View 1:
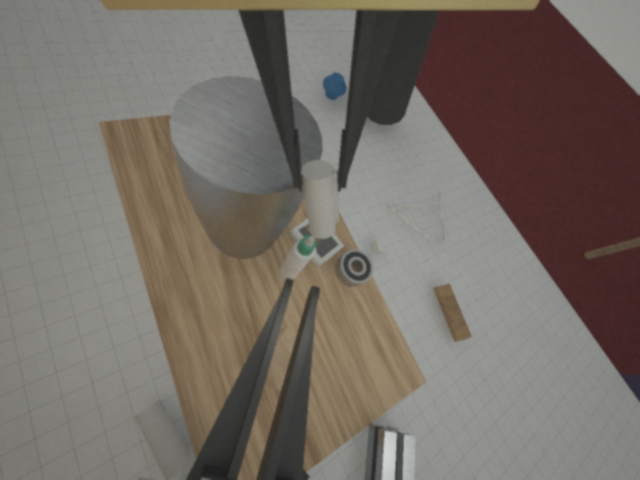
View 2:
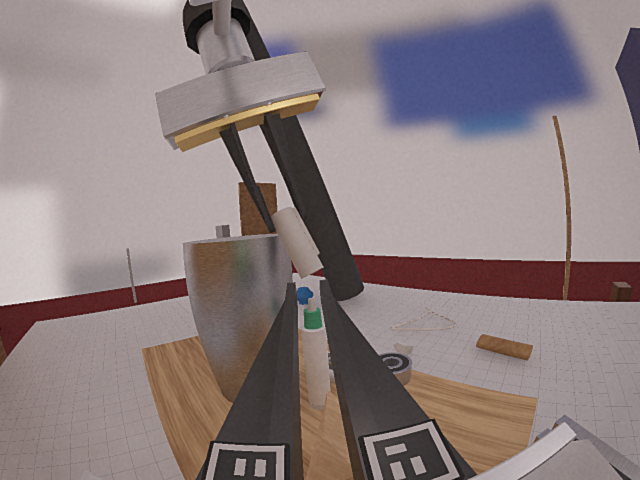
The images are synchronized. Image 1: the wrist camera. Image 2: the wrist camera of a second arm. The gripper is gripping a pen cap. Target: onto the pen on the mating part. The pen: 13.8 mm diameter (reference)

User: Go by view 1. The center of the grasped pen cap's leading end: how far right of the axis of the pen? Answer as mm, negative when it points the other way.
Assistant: 2.4
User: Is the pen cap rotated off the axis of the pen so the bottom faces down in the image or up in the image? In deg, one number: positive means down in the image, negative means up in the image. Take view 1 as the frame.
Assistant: 16
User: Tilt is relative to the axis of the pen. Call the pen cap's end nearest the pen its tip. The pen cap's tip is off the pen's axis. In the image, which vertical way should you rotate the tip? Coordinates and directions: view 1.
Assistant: Up
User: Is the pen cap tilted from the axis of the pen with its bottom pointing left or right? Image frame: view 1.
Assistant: right
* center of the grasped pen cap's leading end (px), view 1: (322,228)
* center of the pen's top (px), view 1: (312,238)
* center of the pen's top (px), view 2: (311,298)
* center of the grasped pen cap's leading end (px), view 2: (312,273)
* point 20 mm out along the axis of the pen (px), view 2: (308,271)
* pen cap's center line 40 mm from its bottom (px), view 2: (286,224)
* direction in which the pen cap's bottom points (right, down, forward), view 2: [0.47, 0.88, -0.11]
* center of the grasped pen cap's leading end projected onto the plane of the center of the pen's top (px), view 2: (314,298)
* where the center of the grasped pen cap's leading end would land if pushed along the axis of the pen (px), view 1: (315,239)
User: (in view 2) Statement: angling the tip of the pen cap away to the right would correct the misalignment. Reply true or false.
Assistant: false
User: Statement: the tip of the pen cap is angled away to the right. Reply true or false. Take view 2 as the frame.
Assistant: true
